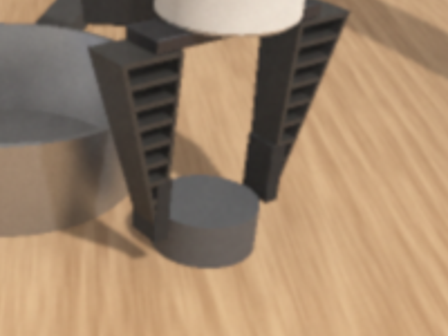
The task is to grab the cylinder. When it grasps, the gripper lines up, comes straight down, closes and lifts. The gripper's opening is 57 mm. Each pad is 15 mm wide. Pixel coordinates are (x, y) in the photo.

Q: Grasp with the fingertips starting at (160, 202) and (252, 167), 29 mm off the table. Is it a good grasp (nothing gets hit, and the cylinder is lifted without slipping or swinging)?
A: No.
